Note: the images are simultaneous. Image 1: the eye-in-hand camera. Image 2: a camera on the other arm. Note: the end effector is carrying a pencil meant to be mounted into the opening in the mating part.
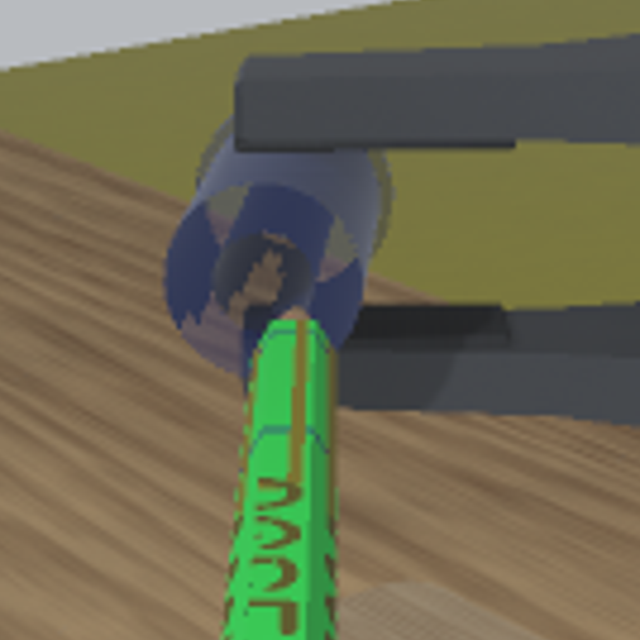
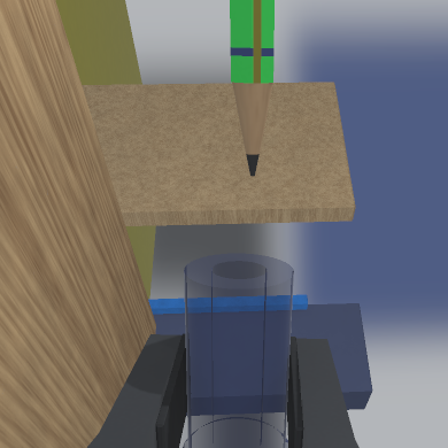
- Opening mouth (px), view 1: (263, 283)
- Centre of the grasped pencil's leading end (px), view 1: (297, 308)
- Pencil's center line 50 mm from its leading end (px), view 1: (288, 478)
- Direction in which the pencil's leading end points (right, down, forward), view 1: [-0.03, -0.43, 0.90]
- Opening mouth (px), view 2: (239, 269)
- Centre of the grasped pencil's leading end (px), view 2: (252, 175)
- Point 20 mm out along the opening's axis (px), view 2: (240, 168)
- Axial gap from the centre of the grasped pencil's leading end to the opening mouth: 19.7 mm
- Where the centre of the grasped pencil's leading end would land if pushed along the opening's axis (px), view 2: (250, 279)
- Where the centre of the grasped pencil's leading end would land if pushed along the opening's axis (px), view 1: (311, 261)

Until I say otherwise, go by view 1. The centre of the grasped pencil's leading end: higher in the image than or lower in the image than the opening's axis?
Higher

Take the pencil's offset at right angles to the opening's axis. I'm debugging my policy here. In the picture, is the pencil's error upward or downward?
Upward

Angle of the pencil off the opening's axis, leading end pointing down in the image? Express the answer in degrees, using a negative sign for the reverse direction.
-1.1

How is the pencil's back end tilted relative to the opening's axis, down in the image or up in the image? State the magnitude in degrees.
Down, 1.1°

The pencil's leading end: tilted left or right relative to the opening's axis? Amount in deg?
Left, 3.5°

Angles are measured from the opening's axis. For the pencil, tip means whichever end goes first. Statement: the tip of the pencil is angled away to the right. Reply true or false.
false

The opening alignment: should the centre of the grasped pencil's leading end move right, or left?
Left

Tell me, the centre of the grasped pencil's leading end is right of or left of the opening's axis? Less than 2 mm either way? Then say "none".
Right
